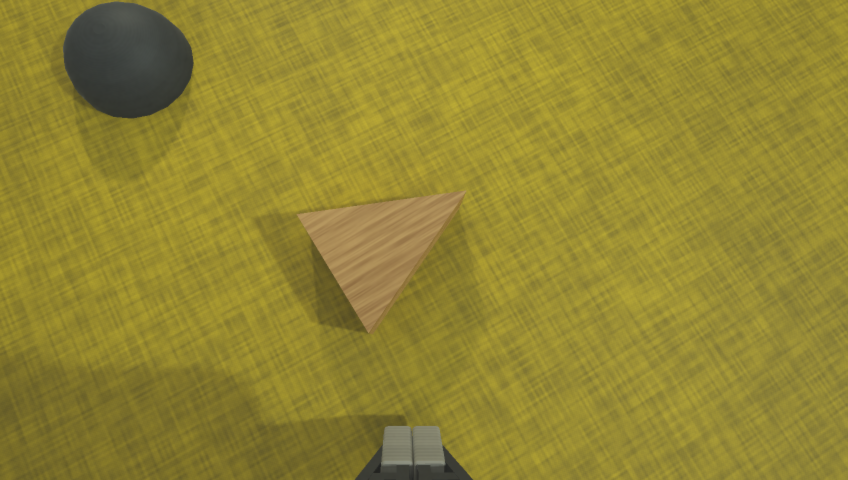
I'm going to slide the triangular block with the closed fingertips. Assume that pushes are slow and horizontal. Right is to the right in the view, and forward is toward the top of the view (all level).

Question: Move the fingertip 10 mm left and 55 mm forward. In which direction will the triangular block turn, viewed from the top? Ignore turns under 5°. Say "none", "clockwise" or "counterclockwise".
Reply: clockwise
